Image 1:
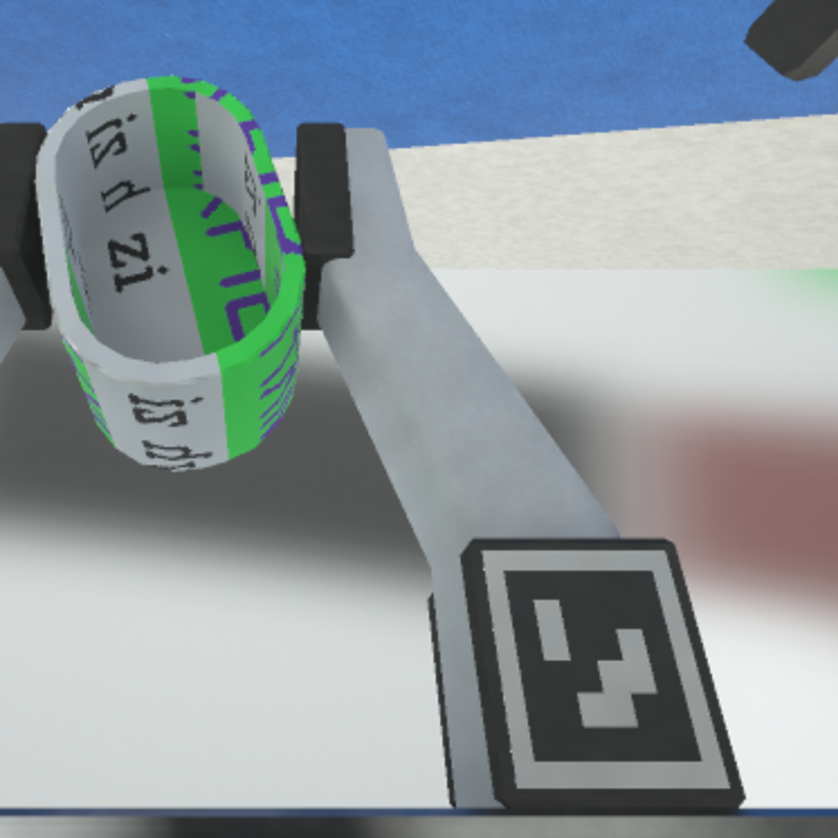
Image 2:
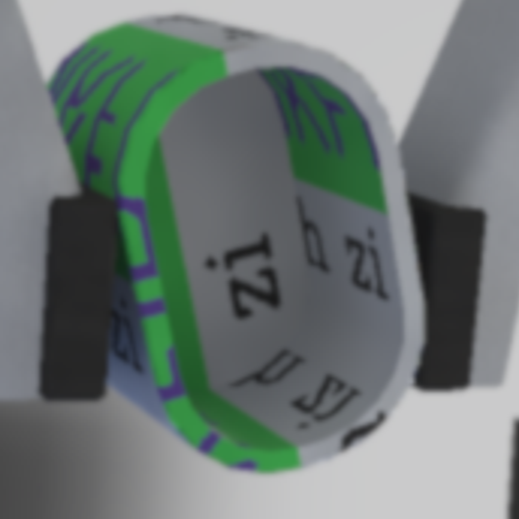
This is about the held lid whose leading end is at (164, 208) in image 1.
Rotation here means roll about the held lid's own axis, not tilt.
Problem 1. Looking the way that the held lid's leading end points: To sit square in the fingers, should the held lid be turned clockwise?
No
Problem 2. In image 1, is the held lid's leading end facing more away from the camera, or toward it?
Toward
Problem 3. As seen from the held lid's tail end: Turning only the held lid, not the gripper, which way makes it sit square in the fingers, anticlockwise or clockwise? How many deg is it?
15.8 degrees anticlockwise
